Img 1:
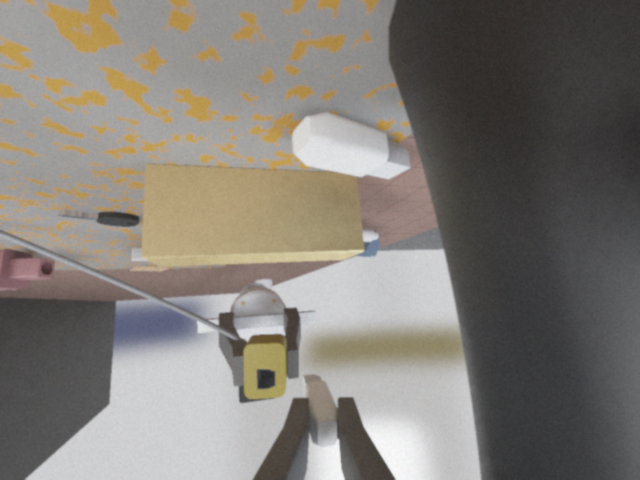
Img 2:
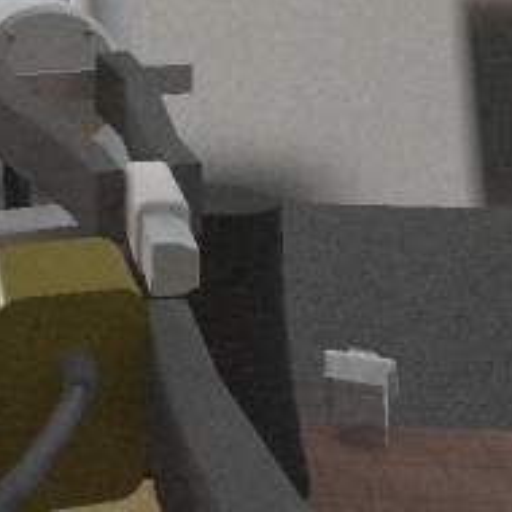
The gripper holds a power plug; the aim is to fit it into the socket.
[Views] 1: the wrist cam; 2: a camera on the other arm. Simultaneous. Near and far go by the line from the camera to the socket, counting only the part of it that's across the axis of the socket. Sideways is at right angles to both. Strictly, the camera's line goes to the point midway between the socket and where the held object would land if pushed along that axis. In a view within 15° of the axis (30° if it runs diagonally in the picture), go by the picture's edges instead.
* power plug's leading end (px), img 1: [311, 383]
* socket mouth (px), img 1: [266, 379]
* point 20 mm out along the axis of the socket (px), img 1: [262, 394]
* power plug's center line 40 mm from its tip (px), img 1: [324, 423]
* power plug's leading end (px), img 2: [175, 269]
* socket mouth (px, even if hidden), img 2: [57, 307]
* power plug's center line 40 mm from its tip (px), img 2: [146, 196]
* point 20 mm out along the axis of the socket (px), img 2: [43, 258]
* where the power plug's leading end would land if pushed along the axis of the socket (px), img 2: [202, 314]
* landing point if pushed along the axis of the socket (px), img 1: [310, 370]
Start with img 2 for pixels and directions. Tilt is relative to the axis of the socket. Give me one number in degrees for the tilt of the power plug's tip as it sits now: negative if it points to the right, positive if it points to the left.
+6°
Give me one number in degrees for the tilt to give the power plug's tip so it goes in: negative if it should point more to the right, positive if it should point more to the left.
-6°
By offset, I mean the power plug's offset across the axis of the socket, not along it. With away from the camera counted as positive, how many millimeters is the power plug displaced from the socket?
17.0 mm
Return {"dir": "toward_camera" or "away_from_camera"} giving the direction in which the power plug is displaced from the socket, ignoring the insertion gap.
{"dir": "away_from_camera"}
